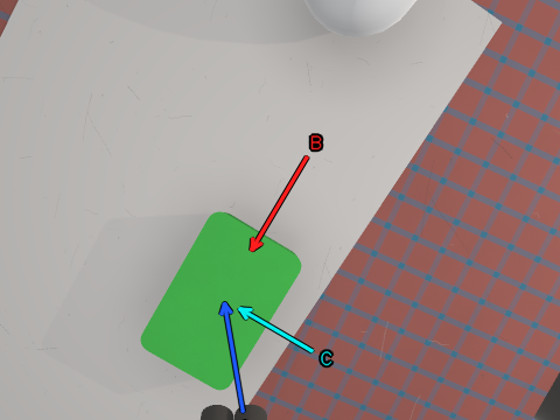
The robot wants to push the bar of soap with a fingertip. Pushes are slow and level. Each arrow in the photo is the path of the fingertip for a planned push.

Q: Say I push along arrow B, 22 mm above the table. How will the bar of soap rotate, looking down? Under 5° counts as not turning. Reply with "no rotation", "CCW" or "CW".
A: no rotation
